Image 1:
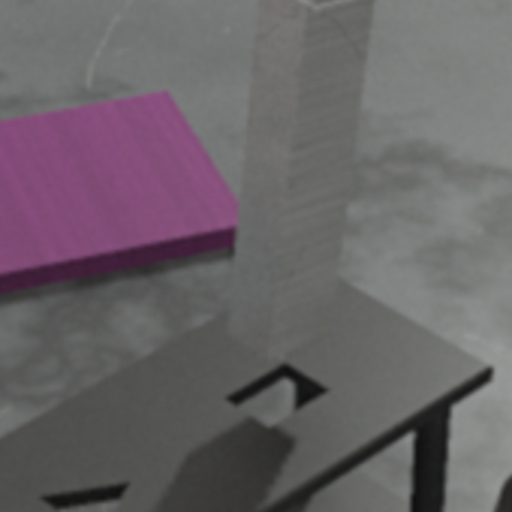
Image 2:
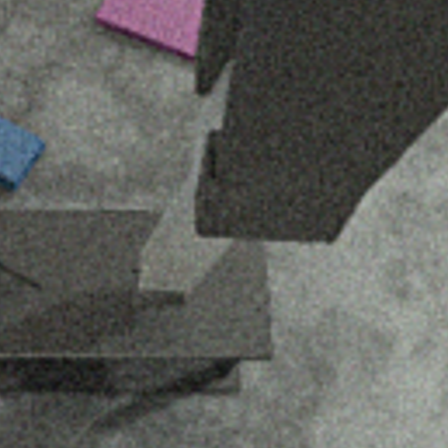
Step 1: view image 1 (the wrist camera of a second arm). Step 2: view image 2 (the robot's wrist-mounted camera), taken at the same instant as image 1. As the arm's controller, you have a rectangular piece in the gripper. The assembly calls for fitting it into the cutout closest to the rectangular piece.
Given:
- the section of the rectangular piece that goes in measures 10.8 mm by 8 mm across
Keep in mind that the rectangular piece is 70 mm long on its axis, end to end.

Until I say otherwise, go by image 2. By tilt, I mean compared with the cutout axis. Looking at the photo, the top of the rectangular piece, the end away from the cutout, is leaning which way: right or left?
right
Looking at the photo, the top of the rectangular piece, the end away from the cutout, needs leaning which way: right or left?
left
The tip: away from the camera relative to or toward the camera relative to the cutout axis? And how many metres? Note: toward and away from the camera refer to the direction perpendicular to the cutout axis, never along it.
0.0000 m
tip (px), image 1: [278, 338]
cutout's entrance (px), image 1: [277, 394]
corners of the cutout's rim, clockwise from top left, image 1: [223, 398], [285, 362], [330, 390], [268, 427]
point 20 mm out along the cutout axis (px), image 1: [276, 265]
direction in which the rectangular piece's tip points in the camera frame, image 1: [-0.10, 0.73, 0.67]
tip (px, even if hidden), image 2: [164, 273]
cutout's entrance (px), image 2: [158, 287]
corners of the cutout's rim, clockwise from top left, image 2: [132, 269], [182, 269], [184, 306], [133, 305]
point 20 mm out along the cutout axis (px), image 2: [170, 253]
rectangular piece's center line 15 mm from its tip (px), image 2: [182, 248]
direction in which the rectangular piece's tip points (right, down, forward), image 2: [-0.20, 0.21, 0.96]
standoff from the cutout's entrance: 0.0089 m
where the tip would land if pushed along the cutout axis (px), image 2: [159, 287]
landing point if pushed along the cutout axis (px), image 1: [278, 394]
